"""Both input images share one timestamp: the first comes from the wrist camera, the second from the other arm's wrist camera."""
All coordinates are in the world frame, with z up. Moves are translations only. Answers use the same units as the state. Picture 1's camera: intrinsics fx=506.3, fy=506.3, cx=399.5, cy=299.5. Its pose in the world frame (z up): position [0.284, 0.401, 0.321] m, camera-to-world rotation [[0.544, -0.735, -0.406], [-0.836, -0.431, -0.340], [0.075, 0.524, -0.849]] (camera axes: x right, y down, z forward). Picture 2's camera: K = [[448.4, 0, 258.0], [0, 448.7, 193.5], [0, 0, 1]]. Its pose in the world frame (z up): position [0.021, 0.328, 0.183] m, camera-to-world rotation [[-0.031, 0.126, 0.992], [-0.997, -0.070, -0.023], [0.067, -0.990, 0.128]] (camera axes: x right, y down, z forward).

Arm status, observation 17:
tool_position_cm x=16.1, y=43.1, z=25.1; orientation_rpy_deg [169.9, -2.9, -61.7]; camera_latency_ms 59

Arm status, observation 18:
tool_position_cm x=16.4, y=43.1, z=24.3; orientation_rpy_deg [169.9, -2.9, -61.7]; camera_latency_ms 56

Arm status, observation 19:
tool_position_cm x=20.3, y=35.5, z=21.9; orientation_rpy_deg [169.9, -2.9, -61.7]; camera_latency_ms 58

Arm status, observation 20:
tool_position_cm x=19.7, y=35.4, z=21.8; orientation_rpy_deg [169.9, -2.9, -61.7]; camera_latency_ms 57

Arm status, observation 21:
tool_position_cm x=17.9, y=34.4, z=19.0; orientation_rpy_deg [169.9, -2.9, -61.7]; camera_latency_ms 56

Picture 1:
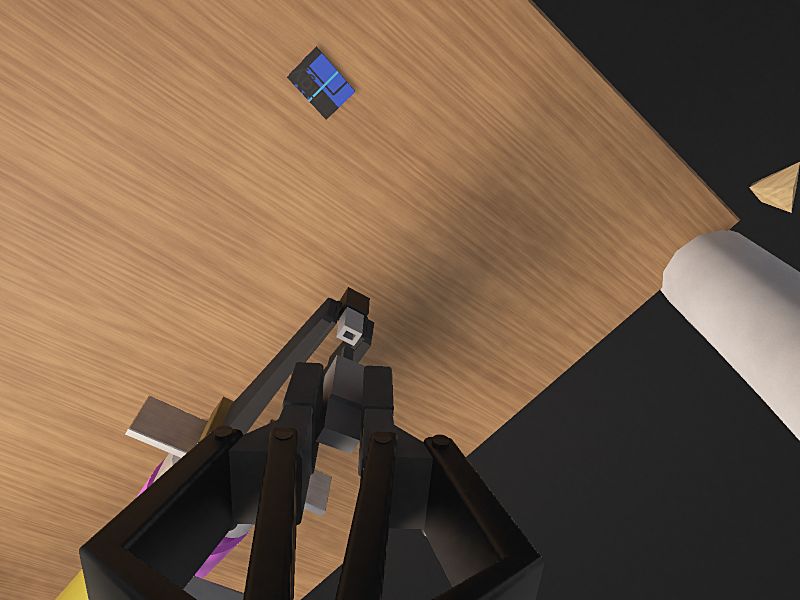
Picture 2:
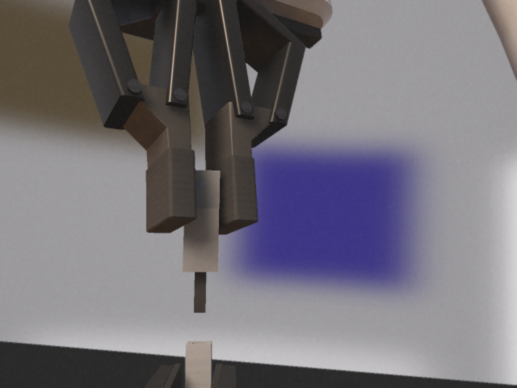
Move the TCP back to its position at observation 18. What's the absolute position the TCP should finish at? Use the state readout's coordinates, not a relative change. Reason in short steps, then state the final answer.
Now at x=17.9, y=34.4, z=19.0
Move by x=-1.5, y=8.7, z=5.3
x: 17.9 - 1.5 = 16.4
y: 34.4 + 8.7 = 43.1
z: 19.0 + 5.3 = 24.3
Answer: x=16.4, y=43.1, z=24.3
